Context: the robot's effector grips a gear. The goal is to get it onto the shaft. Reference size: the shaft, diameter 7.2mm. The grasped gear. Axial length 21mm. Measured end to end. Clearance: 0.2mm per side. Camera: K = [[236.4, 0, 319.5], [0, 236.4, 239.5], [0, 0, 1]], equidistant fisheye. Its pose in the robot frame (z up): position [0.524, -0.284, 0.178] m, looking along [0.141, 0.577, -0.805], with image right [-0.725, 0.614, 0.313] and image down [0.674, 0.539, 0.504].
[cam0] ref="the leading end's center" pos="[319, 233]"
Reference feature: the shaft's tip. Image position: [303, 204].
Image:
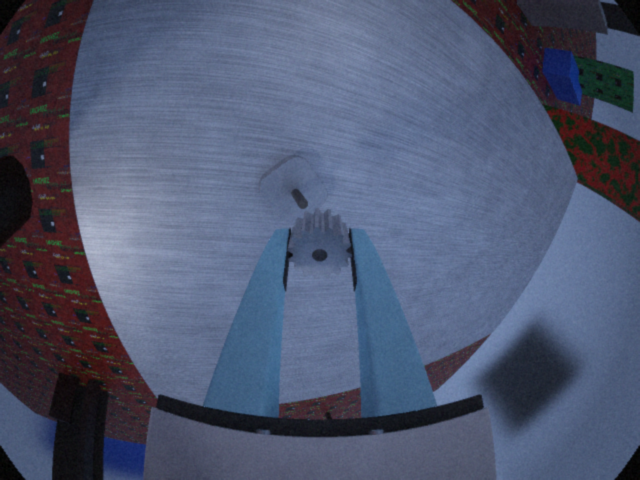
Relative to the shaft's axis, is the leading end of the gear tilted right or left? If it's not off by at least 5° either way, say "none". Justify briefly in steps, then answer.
Leading end at [319, 233]
20 mm back along its center line: [319, 254]
If it were straight, that would be at [332, 252]
The difference has a component of 12.2 px left
At about 1.95 px/mm, that's 12.2 / 1.95 = 6.3 mm
Its tail end leans asin(6.3 / 20) = 18° that way, so its leading end points right
Answer: Right
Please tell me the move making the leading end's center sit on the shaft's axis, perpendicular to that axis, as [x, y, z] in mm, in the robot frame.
[-2.0, -2.5, 0.0]
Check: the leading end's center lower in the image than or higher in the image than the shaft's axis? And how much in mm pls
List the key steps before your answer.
Leading end at [319, 233], shaft at [303, 204]
Gap along the axis ≈ 36.0 mm
Pushed straight on, it lands at [303, 208]
Its miss has a component of 4.2 px down in the image
Scale that way ≈ 1.33 px/mm
Offset = 4.2 / 1.33 = 3.2 mm
Answer: Lower, 3.2 mm
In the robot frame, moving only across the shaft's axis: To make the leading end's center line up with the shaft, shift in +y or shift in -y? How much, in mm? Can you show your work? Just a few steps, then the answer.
Move right ≈ -0.1 mm, along [-0.76, 0.65, 0.00]
Move down in the image ≈ -3.2 mm, along [0.65, 0.76, 0.00]
y: -0.1 × 0.65 + -3.2 × 0.76 = -2.5 mm
Answer: -y, 2.5 mm
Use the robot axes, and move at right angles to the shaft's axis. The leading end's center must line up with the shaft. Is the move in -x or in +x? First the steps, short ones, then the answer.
Move right ≈ -0.1 mm, along [-0.76, 0.65, 0.00]
Move down in the image ≈ -3.2 mm, along [0.65, 0.76, 0.00]
x: -0.1 × -0.76 + -3.2 × 0.65 = -2.0 mm
Answer: -x
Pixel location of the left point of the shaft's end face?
[298, 204]
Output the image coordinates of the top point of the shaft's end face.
[303, 199]
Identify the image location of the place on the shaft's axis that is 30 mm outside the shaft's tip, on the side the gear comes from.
[316, 223]
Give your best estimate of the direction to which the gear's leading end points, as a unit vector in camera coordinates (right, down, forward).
[0.00, -0.53, 0.85]
